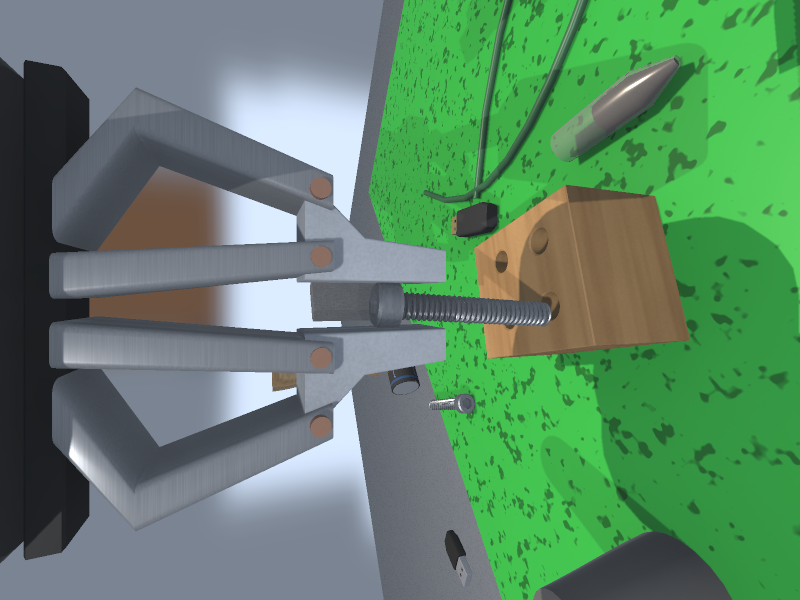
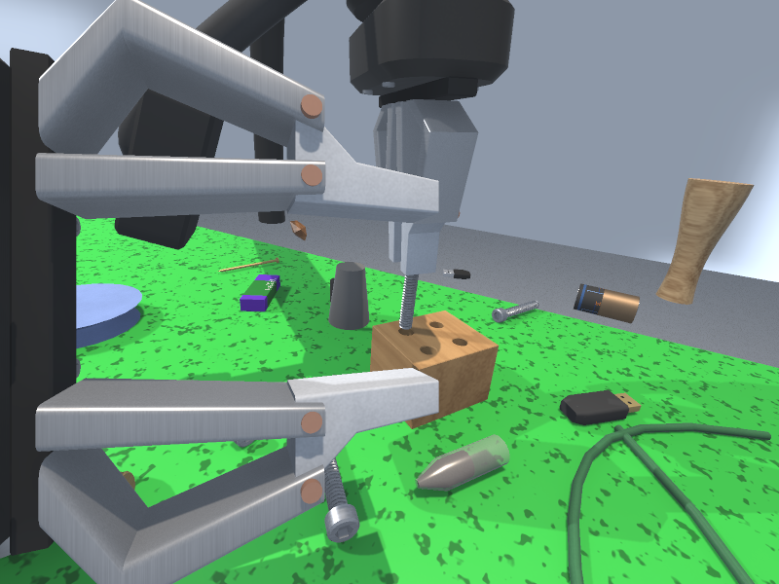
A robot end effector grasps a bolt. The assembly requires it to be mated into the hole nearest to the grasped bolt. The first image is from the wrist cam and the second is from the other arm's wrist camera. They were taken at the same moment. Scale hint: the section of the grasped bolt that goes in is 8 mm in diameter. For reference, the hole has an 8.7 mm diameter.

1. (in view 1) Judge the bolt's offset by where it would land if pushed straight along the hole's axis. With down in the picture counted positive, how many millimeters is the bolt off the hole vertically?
2.7 mm
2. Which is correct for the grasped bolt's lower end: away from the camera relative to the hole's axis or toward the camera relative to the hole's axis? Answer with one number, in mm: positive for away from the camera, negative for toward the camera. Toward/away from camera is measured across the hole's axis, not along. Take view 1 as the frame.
0.2
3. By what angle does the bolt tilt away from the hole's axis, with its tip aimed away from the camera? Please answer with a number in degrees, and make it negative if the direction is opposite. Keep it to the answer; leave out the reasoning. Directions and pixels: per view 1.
0.2
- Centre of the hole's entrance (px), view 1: (548, 305)
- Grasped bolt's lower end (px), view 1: (543, 314)
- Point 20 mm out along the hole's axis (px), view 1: (495, 306)
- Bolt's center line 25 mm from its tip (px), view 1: (475, 310)
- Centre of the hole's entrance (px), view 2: (406, 331)
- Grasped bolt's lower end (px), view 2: (405, 326)
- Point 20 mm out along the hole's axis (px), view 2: (409, 300)
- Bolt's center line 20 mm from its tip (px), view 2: (409, 296)
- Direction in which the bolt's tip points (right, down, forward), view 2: [-0.09, 0.90, 0.43]
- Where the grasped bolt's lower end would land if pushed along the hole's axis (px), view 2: (405, 329)
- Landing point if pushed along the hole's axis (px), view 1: (548, 314)
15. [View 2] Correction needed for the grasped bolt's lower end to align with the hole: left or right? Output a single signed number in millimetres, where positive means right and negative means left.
1.0
